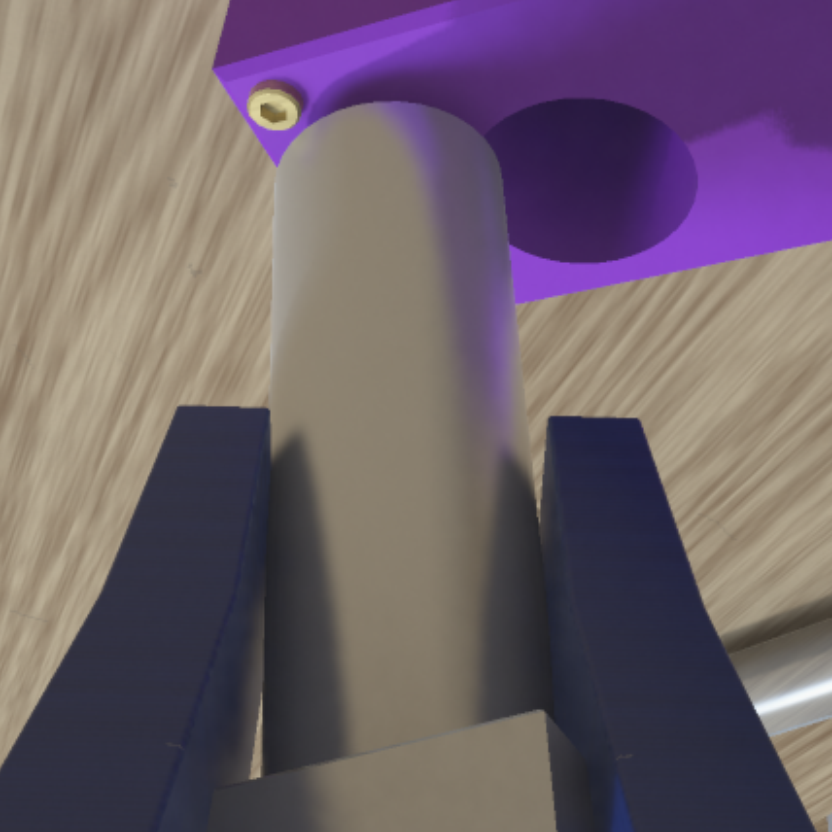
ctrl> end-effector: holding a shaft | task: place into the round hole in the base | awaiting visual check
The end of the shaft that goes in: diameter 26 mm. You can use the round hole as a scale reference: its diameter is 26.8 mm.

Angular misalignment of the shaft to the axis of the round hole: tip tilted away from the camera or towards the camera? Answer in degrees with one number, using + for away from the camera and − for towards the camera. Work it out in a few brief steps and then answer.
If it were straight, the shaft would be seen about 45° from end-on
It's seen about 43° from end-on
Its rear end leans 45 - 43 = 2° towards the camera, so its tip points away from the camera
Final answer: 2
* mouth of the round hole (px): (581, 185)
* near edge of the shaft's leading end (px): (390, 103)
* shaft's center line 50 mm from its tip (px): (403, 540)
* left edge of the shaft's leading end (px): (292, 177)
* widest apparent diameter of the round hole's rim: 231 px
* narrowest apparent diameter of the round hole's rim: 165 px
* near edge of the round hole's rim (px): (595, 98)
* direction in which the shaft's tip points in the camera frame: [-0.04, -0.79, 0.62]
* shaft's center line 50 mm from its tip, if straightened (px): (331, 546)
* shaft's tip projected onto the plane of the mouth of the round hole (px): (390, 161)
